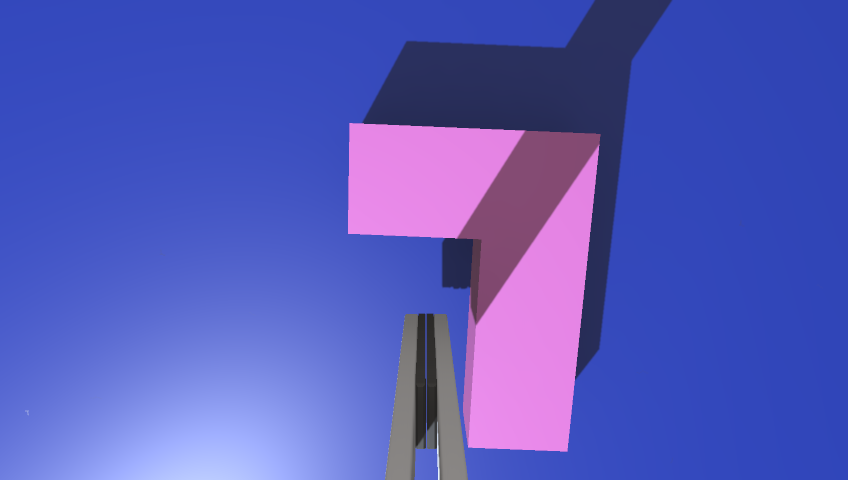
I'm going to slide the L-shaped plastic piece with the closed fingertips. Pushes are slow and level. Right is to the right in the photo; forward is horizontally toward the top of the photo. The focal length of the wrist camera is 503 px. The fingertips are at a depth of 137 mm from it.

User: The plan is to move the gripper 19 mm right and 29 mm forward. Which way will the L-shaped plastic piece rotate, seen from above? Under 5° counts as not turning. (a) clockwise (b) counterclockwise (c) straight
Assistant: c

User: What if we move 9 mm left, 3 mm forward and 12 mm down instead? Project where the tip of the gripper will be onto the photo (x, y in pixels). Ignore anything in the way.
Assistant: (394, 310)

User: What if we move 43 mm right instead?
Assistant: (584, 338)

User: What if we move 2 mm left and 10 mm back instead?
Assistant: (419, 370)
